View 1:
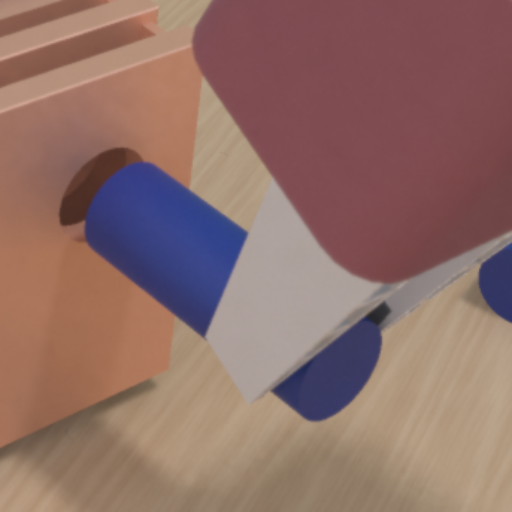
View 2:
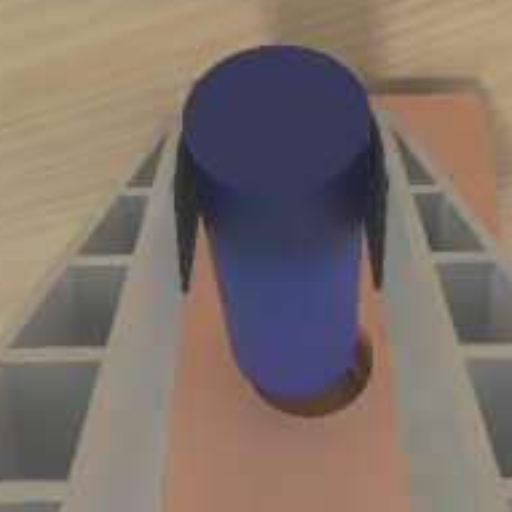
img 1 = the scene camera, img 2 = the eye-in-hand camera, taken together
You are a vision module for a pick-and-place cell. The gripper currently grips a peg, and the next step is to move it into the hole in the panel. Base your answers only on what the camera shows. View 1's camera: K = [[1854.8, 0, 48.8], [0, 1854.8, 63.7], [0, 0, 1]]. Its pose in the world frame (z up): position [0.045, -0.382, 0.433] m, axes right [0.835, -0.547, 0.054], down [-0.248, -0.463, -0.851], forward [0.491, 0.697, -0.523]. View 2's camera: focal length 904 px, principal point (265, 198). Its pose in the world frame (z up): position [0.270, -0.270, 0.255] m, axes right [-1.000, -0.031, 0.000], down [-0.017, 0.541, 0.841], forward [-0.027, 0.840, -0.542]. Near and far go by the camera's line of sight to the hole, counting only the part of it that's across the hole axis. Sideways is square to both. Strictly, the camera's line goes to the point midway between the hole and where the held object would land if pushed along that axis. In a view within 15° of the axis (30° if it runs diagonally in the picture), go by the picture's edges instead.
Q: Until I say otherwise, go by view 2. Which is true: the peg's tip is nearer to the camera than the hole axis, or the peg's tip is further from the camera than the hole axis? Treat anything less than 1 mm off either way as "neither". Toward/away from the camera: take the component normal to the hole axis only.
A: Further
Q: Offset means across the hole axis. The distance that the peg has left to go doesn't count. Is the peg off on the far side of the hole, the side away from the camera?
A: Yes
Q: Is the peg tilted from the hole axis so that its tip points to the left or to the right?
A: Right
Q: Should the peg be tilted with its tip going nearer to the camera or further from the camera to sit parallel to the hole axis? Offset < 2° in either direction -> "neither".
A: neither
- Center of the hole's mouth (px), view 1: (103, 195)
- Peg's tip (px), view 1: (125, 208)
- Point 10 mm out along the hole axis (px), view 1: (130, 217)
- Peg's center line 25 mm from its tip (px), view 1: (198, 263)
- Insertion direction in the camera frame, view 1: [-0.59, -0.45, 0.67]
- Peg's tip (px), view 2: (292, 336)
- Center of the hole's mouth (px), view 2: (308, 355)
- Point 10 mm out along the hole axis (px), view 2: (309, 333)
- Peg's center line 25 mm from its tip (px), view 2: (287, 274)
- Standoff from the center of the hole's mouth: 4.5 mm
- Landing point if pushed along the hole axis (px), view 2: (292, 345)
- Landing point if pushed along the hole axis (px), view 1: (113, 198)
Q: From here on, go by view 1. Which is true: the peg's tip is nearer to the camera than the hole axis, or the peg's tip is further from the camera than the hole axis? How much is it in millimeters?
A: Further, 3.6 mm
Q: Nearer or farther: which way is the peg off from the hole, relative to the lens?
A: Farther
